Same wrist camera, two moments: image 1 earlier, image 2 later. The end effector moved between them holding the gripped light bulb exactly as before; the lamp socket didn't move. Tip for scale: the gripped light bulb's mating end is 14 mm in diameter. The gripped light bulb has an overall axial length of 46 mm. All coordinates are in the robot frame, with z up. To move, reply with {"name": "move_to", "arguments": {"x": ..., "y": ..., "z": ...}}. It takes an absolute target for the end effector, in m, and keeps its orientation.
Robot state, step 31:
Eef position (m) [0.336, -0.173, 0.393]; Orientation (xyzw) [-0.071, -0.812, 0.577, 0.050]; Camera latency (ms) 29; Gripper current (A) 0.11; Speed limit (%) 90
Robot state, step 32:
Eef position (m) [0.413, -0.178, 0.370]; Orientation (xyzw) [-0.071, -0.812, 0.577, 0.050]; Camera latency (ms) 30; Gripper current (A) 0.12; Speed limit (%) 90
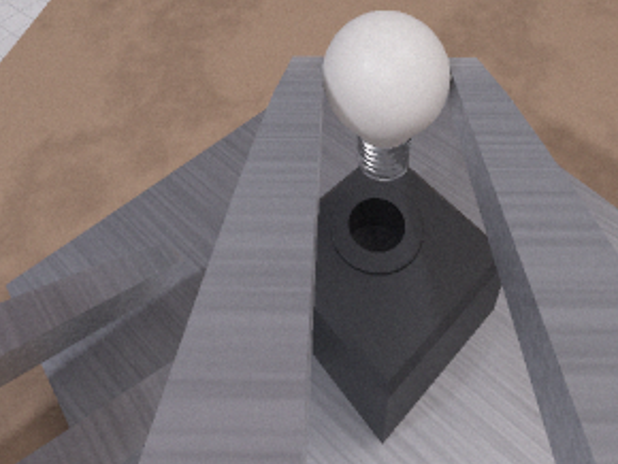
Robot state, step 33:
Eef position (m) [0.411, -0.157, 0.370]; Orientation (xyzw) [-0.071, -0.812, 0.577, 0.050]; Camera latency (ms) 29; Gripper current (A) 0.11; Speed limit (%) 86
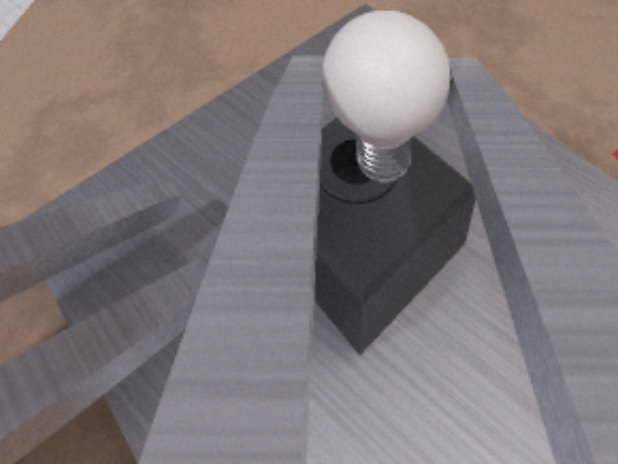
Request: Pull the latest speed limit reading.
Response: 86%
